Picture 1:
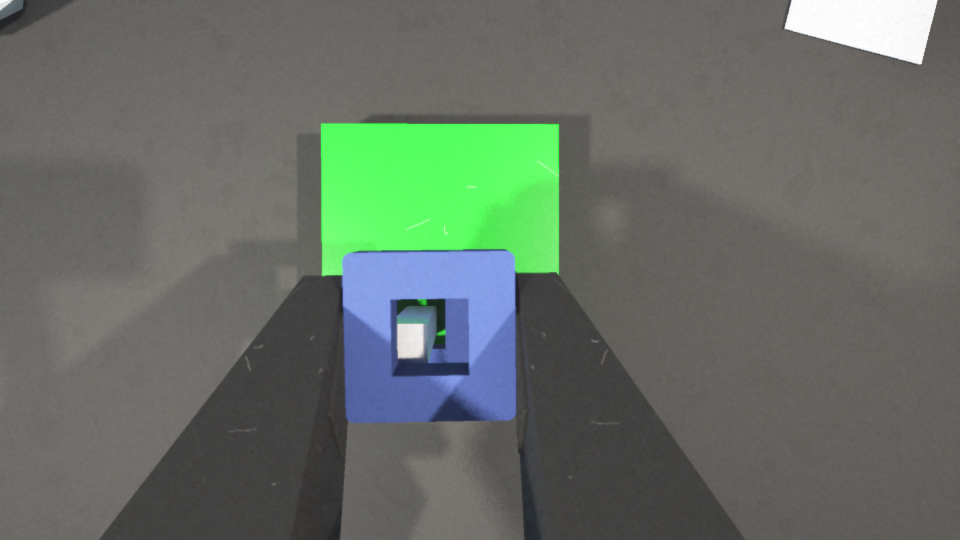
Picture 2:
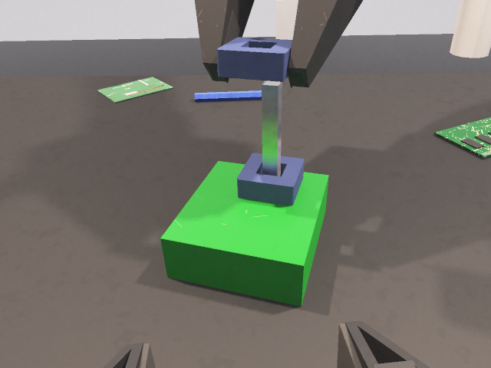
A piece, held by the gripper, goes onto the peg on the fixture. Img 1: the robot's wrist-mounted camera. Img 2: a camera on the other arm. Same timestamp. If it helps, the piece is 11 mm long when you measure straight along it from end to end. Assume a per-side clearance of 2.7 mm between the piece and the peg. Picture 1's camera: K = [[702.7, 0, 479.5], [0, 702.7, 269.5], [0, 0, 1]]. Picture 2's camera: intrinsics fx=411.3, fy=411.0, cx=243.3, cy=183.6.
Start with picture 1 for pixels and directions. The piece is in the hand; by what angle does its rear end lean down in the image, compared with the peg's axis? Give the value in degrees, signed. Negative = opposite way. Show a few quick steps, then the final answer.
Leading end at (432, 327)
10 mm back along its center line: (430, 336)
If it were straight, that would be at (430, 333)
The difference has a component of 3.2 px down in the image
At about 5.88 px/mm, that's 3.2 / 5.88 = 0.5 mm
Its rear end leans asin(0.5 / 10) = 3° that way, so its leading end points up in the image
Answer: 3

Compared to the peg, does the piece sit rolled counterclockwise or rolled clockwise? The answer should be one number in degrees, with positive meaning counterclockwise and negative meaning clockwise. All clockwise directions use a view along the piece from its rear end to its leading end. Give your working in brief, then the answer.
Across its leading end, its midline runs from (354, 328) to (511, 326)
Matched to the peg, that would run from (354, 328) to (511, 327)
So it's rolled about 1° counterclockwise
Answer: 1

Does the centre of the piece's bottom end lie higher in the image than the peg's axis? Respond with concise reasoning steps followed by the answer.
Leading end at (432, 327), peg at (407, 344)
Gap along the axis ≈ 6.0 mm
Pushed straight on, it lands at (434, 324)
Its miss has a component of 19.1 px up in the image
Scale that way ≈ 5.18 px/mm
Offset = 19.1 / 5.18 = 3.7 mm
Answer: yes

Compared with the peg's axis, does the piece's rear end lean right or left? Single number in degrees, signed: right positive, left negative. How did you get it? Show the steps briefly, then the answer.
Leading end at (432, 327)
10 mm back along its center line: (430, 336)
If it were straight, that would be at (430, 333)
The difference has a component of 0.6 px left
At about 5.89 px/mm, that's 0.6 / 5.89 = 0.1 mm
Its rear end leans asin(0.1 / 10) = 1° that way, so its leading end points right
Answer: -1

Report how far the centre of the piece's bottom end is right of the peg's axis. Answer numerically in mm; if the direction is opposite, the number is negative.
5.0

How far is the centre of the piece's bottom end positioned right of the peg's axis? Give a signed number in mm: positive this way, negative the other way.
5.0
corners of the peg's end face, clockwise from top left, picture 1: (387, 324), (427, 323), (427, 363), (387, 364)
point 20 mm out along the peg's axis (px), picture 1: (399, 358)
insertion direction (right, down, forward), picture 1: [-0.03, -0.01, 1.00]
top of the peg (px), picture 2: (272, 82)
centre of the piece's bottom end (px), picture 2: (258, 71)
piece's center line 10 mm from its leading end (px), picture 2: (259, 47)
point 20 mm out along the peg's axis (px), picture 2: (272, 36)
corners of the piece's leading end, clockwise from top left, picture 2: (216, 77), (237, 61), (297, 65), (283, 82)
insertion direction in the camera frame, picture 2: [0.03, 0.85, 0.53]
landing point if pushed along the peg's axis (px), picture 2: (259, 84)

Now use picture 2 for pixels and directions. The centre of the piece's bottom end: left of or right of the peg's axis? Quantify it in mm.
left, 5.8 mm

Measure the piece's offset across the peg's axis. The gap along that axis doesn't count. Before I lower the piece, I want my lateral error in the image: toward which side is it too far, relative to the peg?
The left.

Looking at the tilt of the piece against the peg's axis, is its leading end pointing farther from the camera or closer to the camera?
closer
